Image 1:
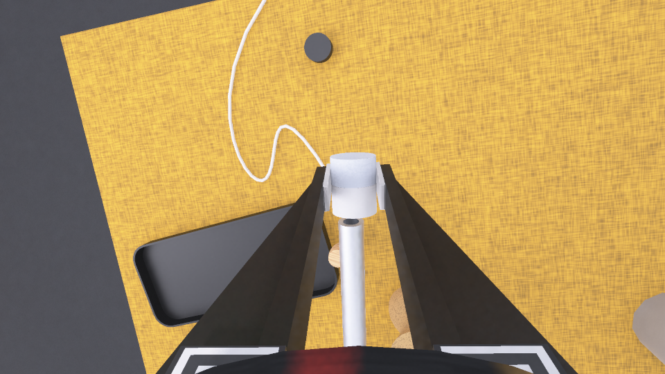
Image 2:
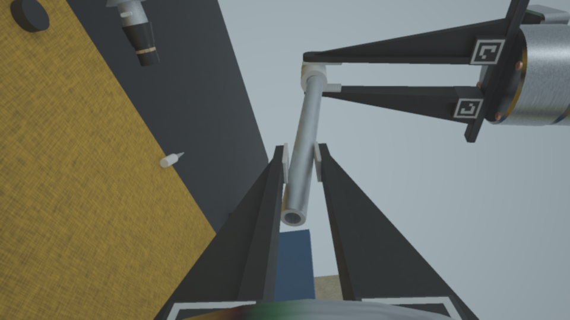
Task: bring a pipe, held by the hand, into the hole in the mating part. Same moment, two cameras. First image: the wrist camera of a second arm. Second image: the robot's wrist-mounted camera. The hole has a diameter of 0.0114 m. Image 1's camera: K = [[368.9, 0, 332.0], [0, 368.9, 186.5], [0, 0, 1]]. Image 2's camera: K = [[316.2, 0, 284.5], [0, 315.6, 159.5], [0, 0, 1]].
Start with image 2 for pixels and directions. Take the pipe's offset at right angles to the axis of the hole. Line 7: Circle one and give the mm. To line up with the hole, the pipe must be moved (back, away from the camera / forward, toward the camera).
Back, away from the camera, 1.6 mm
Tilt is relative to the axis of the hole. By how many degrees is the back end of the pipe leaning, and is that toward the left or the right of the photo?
5°, toward the left.
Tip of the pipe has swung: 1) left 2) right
2
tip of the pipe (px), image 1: [351, 221]
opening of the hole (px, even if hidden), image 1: [354, 211]
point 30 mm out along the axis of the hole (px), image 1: [356, 275]
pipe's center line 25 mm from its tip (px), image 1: [352, 272]
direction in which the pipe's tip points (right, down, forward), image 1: [-0.04, -0.95, -0.32]
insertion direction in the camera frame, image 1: [-0.04, -0.97, -0.24]
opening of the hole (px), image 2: [313, 82]
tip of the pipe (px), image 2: [315, 83]
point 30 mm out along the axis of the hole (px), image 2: [314, 104]
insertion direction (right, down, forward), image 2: [0.06, -0.64, 0.77]
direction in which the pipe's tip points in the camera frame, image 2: [0.15, -0.63, 0.76]
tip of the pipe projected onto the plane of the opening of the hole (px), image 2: [315, 80]
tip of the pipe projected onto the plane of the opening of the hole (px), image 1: [350, 212]
